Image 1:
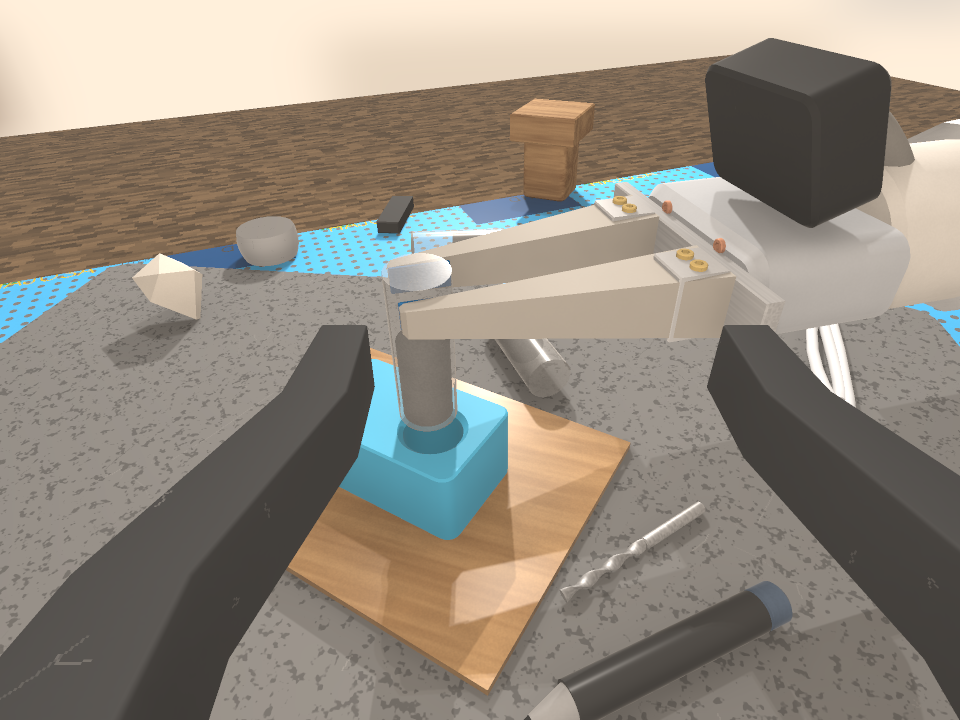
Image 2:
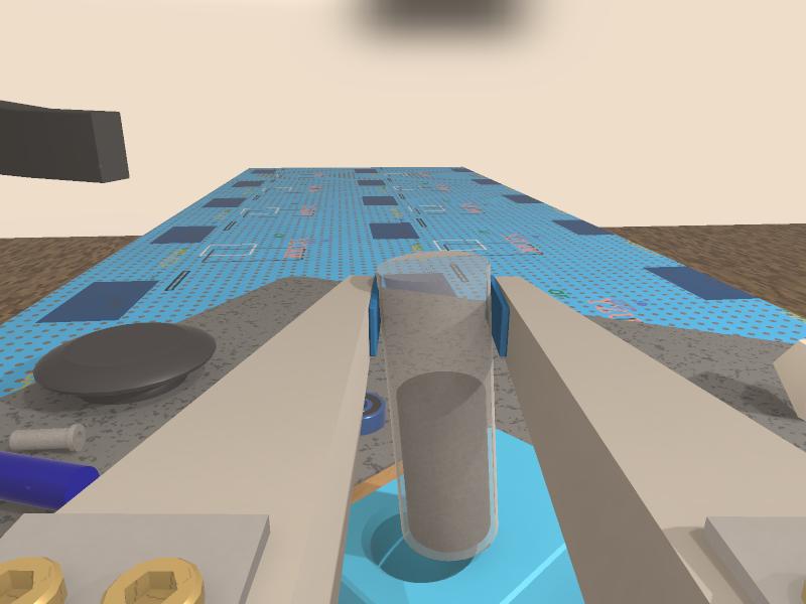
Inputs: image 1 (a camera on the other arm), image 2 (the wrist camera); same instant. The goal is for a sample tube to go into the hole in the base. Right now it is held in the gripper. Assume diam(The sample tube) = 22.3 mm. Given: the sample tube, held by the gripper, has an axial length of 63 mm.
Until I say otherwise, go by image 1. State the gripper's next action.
Tilt the sample tube's upper end 4.7 degrees away from the camera, pivoting on its tip. Shift the sample tube 0.9 mm right and 7.0 mm towards the camera. Then slide it straight in.
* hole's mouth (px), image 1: [432, 428]
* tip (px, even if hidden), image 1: [428, 411]
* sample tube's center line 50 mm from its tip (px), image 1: [419, 305]
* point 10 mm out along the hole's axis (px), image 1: [430, 408]
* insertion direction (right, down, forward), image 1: [0.03, 0.81, 0.59]
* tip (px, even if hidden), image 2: [449, 528]
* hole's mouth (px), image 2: [419, 537]
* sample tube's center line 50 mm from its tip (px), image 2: [436, 328]
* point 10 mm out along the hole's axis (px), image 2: [419, 501]
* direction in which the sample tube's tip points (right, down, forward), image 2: [0.08, 0.94, 0.32]
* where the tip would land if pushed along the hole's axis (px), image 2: [449, 536]
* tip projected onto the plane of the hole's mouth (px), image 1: [429, 416]
